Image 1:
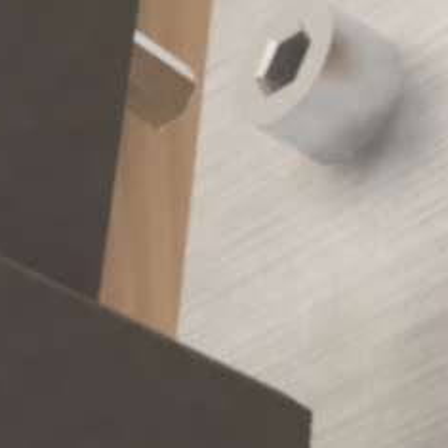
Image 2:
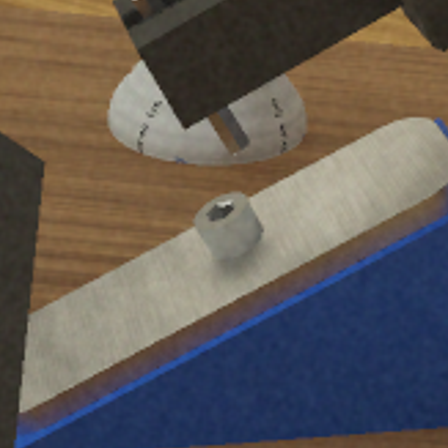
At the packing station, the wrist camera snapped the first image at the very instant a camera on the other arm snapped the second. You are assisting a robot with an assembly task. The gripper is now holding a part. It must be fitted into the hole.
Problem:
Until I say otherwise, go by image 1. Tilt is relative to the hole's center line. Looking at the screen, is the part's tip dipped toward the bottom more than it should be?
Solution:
Yes
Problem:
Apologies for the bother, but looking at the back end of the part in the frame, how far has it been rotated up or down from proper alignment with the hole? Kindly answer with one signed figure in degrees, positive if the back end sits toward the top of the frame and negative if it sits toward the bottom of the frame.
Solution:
+5°
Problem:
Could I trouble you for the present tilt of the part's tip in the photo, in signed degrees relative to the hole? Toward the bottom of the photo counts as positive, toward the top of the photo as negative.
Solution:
+5°
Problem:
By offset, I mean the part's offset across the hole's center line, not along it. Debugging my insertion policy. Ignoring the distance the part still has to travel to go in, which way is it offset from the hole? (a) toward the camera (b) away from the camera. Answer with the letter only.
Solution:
a
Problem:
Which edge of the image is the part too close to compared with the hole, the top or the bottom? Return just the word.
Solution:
bottom
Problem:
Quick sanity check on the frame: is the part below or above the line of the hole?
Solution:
Below
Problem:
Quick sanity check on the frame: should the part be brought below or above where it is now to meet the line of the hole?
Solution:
Above
